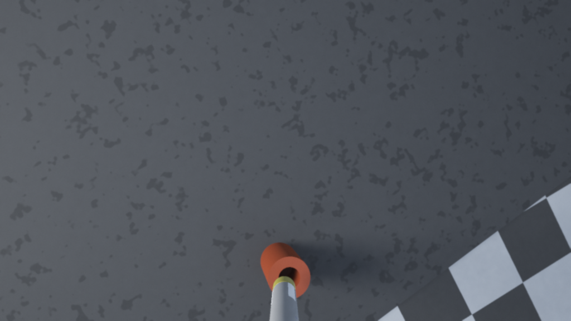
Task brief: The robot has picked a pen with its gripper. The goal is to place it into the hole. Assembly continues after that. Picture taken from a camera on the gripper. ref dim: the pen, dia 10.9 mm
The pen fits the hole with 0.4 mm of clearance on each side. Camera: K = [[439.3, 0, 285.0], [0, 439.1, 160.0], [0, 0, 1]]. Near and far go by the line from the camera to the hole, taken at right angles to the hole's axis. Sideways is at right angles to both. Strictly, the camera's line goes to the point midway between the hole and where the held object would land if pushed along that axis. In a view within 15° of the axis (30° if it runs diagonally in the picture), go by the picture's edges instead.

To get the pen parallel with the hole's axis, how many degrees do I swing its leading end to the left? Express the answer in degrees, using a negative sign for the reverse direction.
6

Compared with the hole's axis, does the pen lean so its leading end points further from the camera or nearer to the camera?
further
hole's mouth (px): (289, 278)
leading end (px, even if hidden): (284, 287)
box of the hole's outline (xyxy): [278, 267, 300, 289]
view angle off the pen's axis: 14 degrees
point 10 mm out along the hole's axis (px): (292, 283)
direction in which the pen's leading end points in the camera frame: [0.00, 0.04, 1.00]
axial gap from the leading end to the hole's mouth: 15.1 mm
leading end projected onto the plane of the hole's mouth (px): (279, 278)
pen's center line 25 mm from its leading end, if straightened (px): (292, 303)
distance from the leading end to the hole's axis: 5.1 mm
